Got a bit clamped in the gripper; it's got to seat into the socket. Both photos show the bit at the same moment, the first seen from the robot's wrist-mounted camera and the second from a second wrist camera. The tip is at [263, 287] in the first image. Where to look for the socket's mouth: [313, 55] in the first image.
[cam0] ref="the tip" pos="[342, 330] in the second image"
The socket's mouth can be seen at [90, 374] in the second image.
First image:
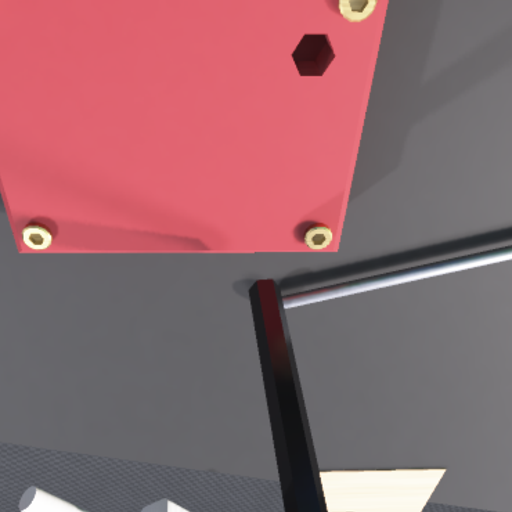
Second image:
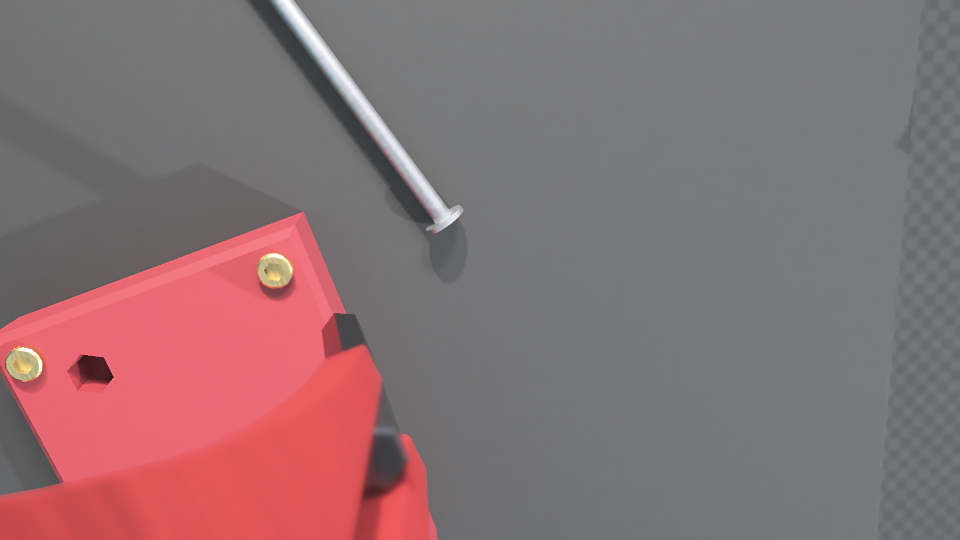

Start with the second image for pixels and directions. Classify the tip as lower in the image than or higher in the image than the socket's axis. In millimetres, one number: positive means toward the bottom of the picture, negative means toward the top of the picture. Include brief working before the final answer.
Tip at [342, 330], socket at [90, 374]
Gap along the axis ≈ 8.2 mm
Pushed straight in, it lands at [345, 316]
Its miss has a component of 49.9 px toward the top of the picture
Scale that way ≈ 5.77 px/mm
Offset = 49.9 / 5.77 = 8.6 mm
So: -8.6
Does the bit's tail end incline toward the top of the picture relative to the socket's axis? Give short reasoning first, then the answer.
Tip at [342, 330]
50 mm back along its center line: [366, 430]
If it were straight, that would be at [313, 482]
The difference has a component of 46.9 px toward the top of the picture
At about 9.3 px/mm, that's 46.9 / 9.3 = 5.0 mm
Its tail end leans asin(5.0 / 50) = 6° that way, so its tip points toward the bottom of the picture
So: yes
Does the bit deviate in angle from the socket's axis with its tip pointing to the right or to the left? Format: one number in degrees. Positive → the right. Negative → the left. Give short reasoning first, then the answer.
Tip at [342, 330]
50 mm back along its center line: [366, 430]
If it were straight, that would be at [313, 482]
The difference has a component of 55.2 px to the right
At about 10.21 px/mm, that's 55.2 / 10.21 = 5.4 mm
Its tail end leans asin(5.4 / 50) = 6° that way, so its tip points to the left
So: -6
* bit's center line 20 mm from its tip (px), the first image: [278, 366]
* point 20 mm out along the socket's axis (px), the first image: [336, 102]
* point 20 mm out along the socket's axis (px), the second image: [40, 423]
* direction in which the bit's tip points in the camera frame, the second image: [-0.21, -0.13, 0.97]
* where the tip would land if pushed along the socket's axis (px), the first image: [260, 263]
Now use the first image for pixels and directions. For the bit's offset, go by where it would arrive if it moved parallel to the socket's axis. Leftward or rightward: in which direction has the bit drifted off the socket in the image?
Leftward
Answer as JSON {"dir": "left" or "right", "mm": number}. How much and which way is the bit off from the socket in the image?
{"dir": "left", "mm": 18.7}
